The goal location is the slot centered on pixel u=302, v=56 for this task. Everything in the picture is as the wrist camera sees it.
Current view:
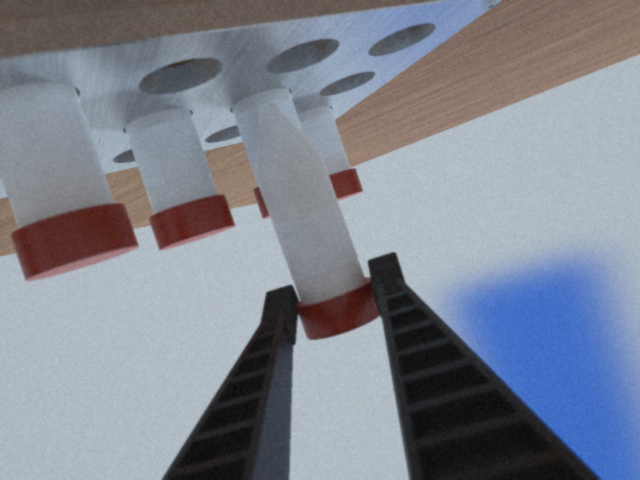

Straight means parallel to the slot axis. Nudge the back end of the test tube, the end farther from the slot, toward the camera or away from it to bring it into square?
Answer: Toward the camera

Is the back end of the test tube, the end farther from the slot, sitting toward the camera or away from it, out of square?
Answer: Away from it

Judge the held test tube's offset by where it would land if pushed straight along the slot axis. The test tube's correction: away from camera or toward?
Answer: Toward the camera.

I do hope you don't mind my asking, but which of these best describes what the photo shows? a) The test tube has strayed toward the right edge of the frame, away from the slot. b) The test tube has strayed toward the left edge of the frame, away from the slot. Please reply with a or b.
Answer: b
